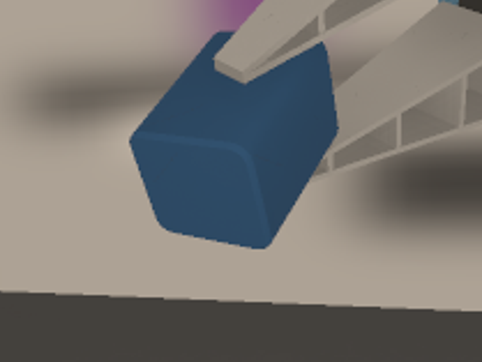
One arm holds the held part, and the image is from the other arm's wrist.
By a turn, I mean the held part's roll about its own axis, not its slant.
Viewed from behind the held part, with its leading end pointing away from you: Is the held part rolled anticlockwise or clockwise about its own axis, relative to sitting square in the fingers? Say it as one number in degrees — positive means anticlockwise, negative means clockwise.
-4
